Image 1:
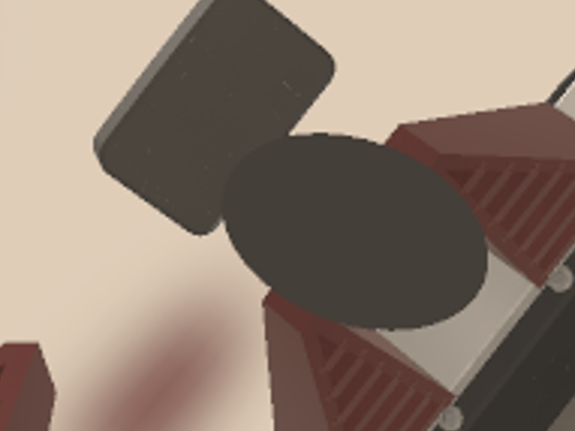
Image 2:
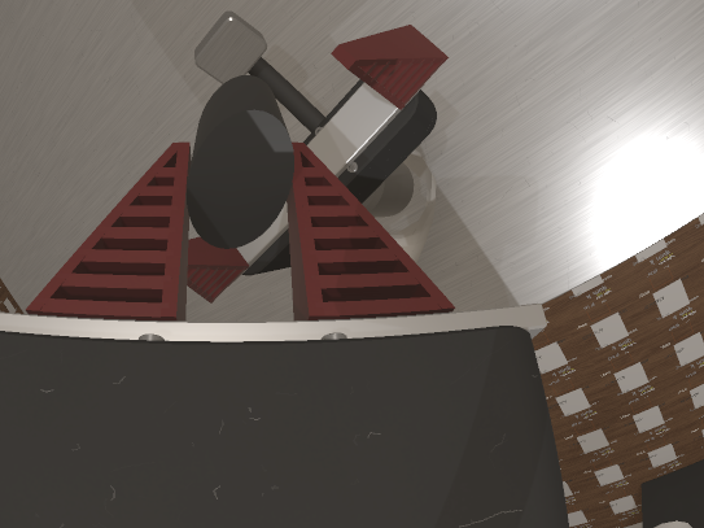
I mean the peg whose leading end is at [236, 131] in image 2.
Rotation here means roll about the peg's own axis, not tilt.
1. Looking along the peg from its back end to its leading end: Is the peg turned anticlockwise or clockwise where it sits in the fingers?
Clockwise
